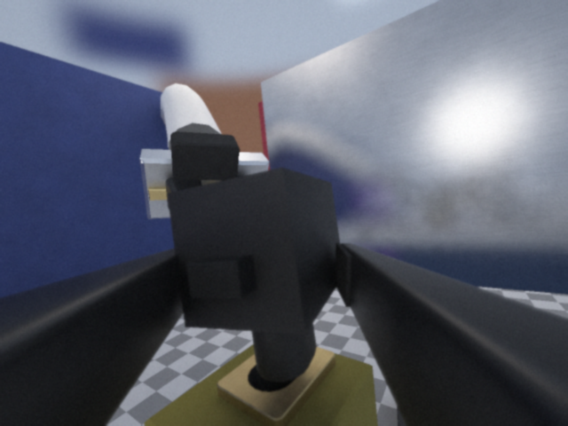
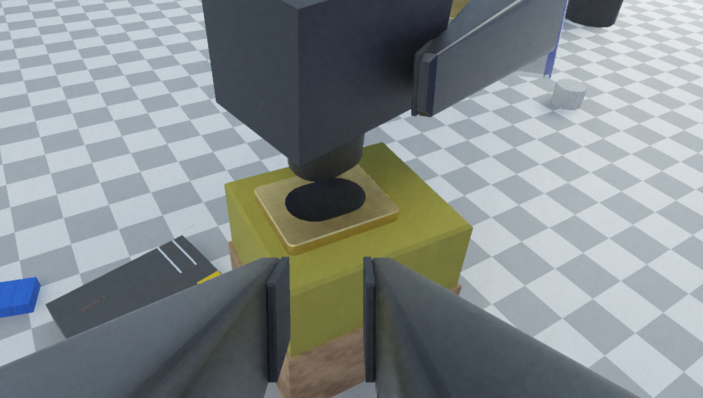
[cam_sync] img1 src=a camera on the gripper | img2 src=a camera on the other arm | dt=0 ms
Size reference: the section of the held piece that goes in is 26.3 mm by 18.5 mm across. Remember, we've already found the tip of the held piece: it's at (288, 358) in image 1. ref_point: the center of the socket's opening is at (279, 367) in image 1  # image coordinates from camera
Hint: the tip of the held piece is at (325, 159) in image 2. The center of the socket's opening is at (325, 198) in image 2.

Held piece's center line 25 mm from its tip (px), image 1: (278, 289)
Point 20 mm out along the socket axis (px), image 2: (327, 146)
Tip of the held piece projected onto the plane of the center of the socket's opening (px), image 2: (325, 180)
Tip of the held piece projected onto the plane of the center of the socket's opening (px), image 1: (290, 381)
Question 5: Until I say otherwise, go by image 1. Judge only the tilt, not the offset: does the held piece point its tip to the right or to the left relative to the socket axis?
Right
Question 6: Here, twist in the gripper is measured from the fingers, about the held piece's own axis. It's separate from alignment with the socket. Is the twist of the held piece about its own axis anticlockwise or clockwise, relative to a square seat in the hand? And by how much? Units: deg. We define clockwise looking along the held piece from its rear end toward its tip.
23.5° clockwise
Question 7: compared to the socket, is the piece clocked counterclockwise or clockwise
counterclockwise
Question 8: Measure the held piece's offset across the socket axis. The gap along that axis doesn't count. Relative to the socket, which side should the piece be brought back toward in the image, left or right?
Left
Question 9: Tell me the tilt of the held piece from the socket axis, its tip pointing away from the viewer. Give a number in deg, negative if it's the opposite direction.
-3.5
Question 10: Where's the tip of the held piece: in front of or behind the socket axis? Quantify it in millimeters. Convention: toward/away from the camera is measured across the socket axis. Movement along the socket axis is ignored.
9.0 mm in front
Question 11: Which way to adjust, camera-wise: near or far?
Far.
